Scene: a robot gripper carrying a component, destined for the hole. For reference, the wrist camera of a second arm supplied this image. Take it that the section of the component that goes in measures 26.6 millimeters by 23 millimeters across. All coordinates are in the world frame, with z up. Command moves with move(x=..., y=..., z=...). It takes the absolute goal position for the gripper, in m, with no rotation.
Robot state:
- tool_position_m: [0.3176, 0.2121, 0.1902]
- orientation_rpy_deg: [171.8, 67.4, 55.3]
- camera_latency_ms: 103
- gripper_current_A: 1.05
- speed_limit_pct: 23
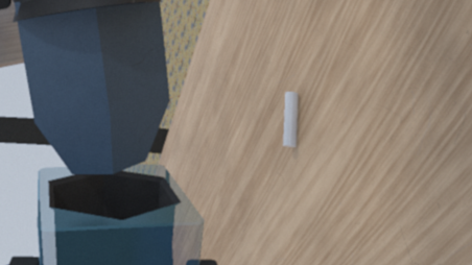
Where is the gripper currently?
[0.3176, 0.2121, 0.1902]
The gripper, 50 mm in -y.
move(x=0.3176, y=0.1621, z=0.1902)
